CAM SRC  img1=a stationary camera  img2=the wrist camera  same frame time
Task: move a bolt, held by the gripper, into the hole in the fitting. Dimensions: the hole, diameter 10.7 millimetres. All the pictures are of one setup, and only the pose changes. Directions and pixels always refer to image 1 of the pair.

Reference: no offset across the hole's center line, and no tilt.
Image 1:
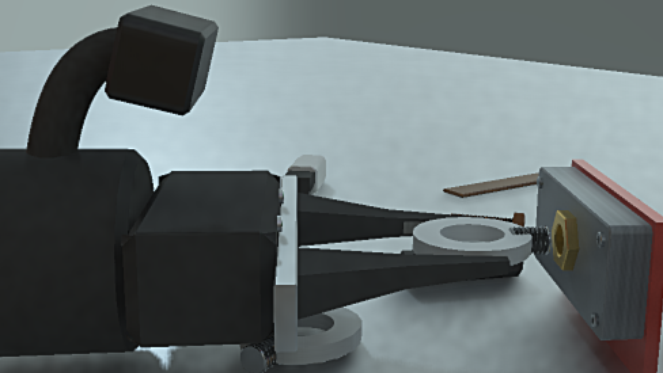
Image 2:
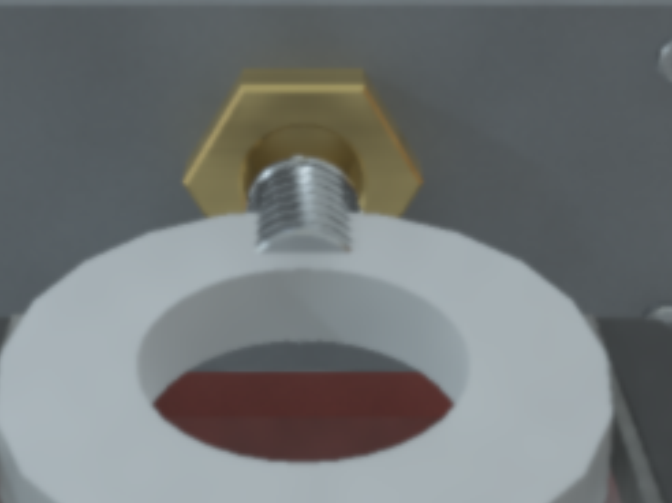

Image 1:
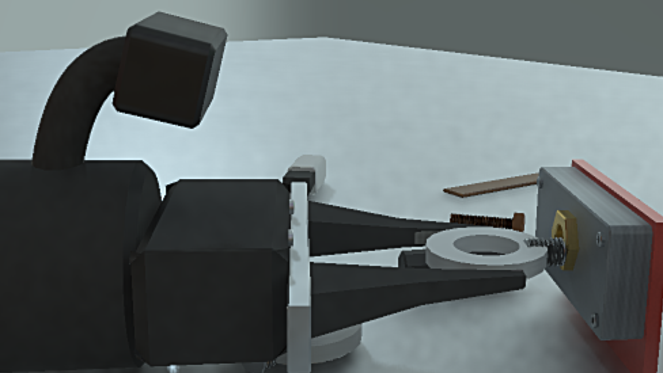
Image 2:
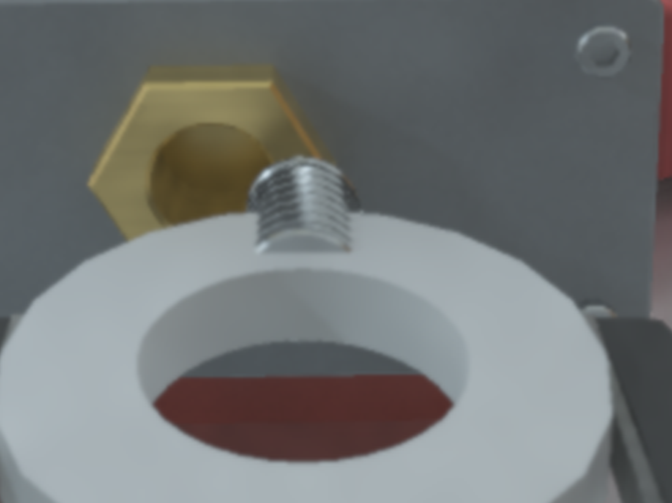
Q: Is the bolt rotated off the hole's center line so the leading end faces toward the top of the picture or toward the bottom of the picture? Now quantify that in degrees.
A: 0°
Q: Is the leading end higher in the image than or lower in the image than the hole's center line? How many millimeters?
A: 4 mm lower
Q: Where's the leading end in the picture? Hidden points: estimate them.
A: (562, 251)
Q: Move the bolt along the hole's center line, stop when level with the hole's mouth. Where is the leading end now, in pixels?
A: (564, 251)
